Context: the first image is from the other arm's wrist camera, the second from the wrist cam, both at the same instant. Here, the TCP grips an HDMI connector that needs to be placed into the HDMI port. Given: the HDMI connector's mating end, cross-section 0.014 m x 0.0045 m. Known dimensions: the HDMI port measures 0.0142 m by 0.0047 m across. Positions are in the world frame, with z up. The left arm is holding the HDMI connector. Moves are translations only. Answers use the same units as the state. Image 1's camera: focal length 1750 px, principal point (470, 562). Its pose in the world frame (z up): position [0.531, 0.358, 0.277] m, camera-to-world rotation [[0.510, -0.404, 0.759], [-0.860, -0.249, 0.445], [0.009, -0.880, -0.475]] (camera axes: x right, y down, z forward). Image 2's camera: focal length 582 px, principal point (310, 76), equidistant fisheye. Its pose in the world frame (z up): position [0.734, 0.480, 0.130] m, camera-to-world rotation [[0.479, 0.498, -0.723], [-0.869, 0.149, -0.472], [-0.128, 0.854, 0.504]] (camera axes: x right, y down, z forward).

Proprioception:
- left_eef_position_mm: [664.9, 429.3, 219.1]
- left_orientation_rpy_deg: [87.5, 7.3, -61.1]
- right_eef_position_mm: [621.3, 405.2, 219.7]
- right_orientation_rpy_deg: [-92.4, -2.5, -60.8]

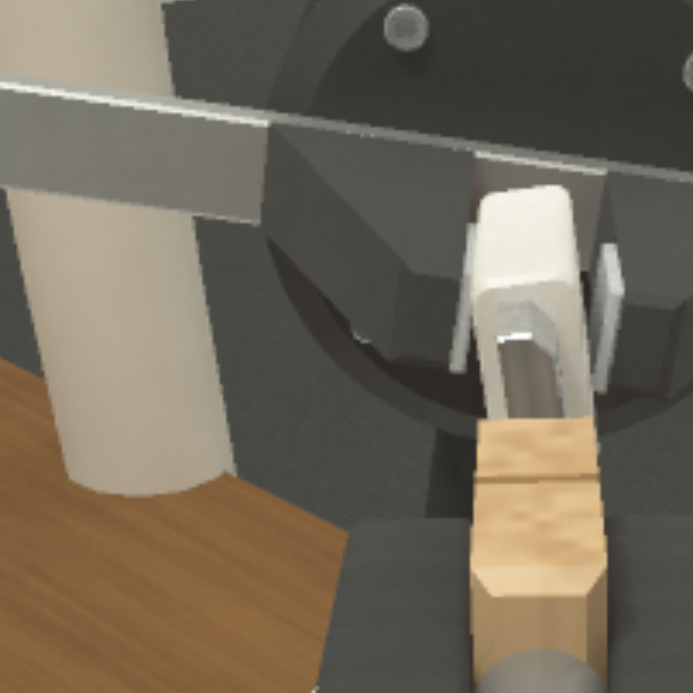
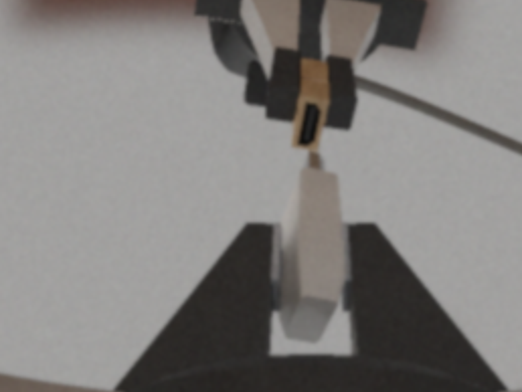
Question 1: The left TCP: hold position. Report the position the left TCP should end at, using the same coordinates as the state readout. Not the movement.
[664.9, 429.3, 219.1]

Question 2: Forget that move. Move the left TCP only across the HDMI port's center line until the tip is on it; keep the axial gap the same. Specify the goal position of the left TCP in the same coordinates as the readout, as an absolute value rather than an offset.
[664.9, 429.3, 219.1]
